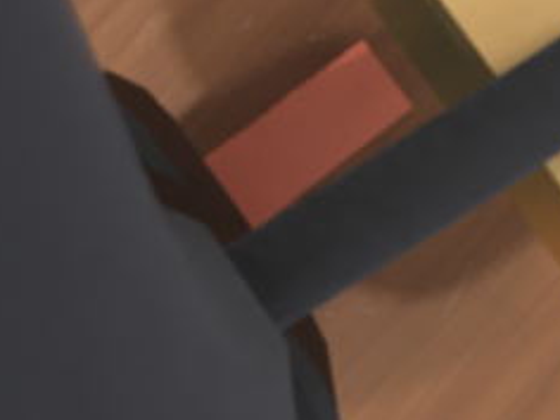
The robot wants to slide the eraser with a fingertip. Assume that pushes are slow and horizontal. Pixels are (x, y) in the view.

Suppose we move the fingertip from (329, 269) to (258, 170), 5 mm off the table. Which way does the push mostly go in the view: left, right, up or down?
up

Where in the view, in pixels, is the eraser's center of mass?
(305, 135)

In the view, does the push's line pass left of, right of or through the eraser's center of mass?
Left of it

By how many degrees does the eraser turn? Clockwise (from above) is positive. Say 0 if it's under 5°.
31
